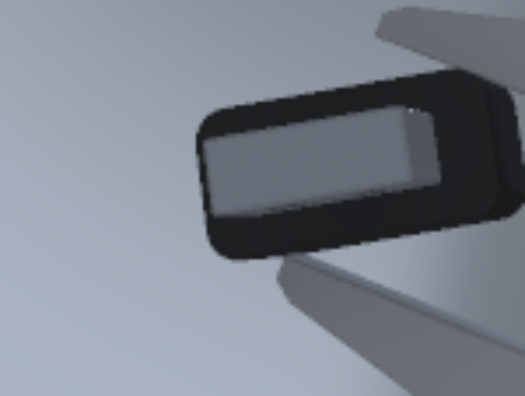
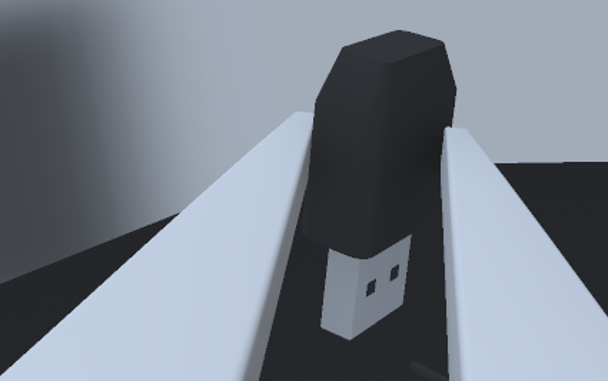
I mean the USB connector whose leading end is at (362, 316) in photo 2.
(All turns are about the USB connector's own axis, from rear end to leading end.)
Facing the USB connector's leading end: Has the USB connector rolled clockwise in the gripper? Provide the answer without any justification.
no
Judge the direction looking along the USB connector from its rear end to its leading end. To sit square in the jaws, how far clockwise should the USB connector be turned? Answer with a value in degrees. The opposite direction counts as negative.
-31
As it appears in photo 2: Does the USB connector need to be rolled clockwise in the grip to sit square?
no
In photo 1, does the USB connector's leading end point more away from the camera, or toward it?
toward
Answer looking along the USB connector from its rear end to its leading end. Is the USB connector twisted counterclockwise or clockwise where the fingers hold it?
clockwise
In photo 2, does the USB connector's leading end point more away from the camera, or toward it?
away
